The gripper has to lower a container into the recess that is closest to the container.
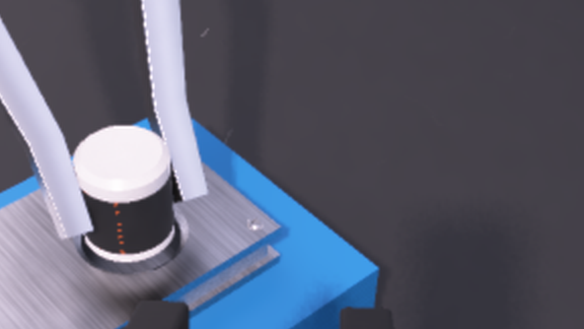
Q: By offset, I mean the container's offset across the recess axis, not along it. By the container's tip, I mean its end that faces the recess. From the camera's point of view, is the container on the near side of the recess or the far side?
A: The near side.
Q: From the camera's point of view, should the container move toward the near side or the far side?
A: Toward the far side.
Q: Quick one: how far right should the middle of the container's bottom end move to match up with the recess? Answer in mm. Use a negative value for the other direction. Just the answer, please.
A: +0.2
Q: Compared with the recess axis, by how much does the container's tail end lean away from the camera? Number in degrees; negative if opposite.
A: 0
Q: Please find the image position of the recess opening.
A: (130, 232)
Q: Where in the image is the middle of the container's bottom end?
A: (130, 233)
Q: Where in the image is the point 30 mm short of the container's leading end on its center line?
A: (121, 157)
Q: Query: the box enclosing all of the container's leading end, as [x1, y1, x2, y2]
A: [92, 206, 168, 261]
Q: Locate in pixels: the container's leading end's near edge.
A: (133, 260)
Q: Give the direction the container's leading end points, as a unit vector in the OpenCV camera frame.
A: [-0.03, 0.70, 0.71]
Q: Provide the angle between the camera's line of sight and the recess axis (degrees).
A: 44 degrees
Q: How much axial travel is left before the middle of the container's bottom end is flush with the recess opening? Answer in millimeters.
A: 2.2 mm
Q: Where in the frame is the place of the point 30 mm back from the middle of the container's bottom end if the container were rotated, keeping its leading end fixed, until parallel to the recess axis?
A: (121, 157)
